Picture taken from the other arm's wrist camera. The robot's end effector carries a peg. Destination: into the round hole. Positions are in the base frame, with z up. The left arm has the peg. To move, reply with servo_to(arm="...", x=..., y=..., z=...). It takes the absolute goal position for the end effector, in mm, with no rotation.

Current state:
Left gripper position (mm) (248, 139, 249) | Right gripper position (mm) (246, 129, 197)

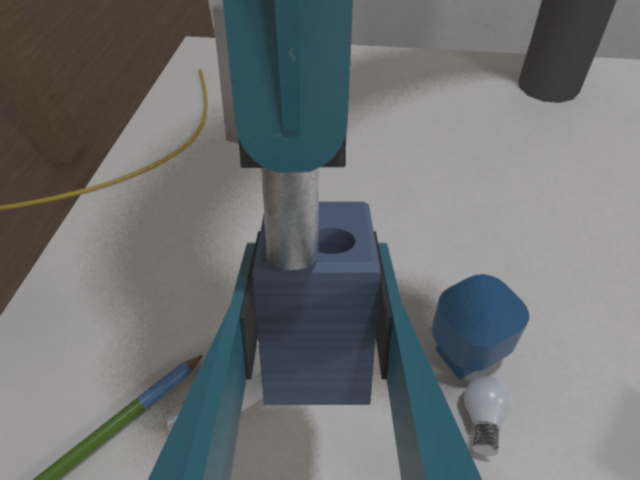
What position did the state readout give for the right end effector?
(246, 129, 197)
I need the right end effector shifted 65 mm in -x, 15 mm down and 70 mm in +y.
servo_to(arm="right", x=181, y=199, z=182)
